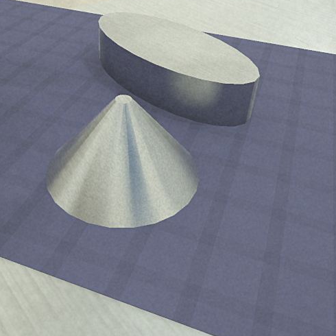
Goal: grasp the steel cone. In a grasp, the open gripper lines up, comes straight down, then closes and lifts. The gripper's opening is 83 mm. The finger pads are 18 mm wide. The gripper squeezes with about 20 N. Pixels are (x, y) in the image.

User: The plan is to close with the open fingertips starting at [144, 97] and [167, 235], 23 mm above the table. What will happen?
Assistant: It slips out of the fingers as they lift.
